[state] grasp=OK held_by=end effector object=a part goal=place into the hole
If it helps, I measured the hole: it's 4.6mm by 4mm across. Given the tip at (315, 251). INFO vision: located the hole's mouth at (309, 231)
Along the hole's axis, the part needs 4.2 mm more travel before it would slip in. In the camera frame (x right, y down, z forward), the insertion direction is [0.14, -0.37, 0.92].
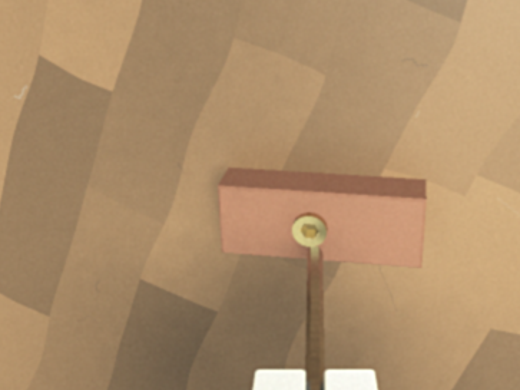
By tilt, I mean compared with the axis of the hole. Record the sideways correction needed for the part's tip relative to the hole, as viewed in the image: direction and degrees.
Right, 8°

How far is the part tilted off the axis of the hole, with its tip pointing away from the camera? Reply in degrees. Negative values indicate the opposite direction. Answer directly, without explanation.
2

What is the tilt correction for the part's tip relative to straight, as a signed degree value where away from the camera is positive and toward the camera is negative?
-2°

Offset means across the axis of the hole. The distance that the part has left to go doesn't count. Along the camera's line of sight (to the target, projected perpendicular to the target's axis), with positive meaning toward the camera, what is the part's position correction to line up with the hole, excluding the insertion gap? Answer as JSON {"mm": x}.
{"mm": 2.4}

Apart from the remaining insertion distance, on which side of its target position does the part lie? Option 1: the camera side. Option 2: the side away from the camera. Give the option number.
2

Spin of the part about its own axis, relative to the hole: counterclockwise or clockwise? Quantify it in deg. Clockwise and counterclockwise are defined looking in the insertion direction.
0°

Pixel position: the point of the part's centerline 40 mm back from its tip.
(315, 366)

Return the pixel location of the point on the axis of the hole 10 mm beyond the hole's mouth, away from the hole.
(303, 253)

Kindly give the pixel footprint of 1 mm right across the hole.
4.1

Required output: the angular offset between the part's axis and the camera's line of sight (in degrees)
32°

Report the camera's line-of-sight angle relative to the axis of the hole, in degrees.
32°

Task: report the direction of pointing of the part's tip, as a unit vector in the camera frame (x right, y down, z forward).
[0.00, -0.37, 0.93]

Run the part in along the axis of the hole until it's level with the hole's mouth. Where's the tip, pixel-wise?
(317, 242)

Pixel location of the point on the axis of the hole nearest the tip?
(306, 240)
